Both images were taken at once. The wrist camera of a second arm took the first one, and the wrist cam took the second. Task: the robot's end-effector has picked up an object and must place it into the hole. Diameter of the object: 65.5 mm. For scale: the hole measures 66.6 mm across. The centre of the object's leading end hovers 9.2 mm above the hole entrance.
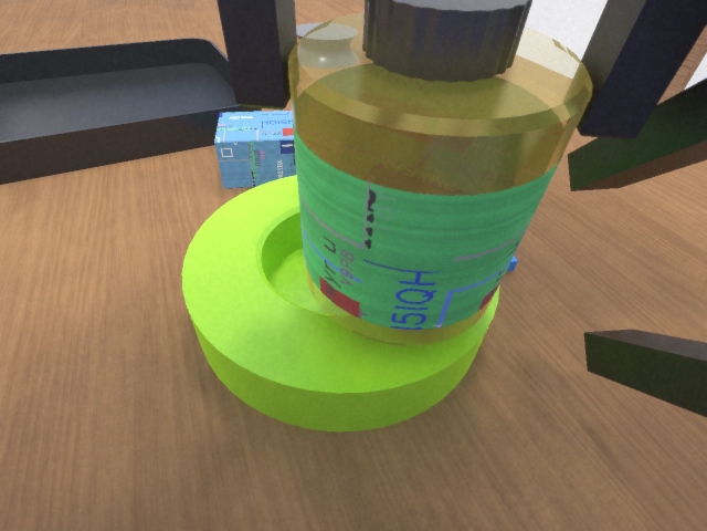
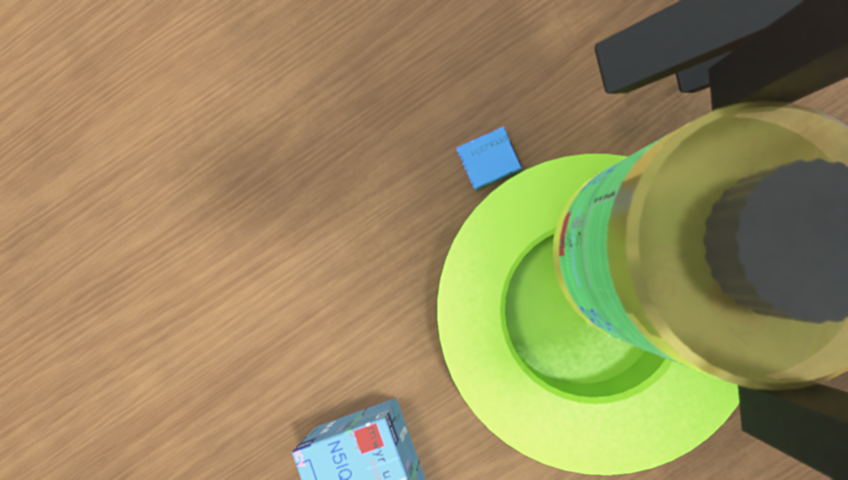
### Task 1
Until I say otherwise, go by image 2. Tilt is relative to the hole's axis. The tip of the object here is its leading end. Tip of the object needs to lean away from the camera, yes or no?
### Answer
Yes
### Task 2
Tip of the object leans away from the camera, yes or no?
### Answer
No
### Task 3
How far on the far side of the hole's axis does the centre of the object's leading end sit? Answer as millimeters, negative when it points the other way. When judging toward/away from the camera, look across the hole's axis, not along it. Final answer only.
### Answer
13.0
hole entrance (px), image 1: (343, 248)
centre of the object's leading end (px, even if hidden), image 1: (397, 267)
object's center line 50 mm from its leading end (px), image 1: (420, 139)
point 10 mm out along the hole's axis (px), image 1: (344, 228)
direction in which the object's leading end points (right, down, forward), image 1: [-0.02, 0.68, 0.73]
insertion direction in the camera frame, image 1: [-0.04, 0.73, 0.68]
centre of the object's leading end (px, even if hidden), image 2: (640, 252)
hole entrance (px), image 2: (592, 311)
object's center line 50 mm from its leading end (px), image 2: (719, 246)
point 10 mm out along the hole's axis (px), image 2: (598, 313)
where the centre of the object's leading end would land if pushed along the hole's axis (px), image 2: (632, 252)
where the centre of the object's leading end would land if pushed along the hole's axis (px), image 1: (394, 284)
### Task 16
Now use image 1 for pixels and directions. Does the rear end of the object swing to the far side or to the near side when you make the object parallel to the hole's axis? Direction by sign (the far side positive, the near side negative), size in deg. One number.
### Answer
4
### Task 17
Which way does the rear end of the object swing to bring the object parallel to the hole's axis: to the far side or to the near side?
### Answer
far side
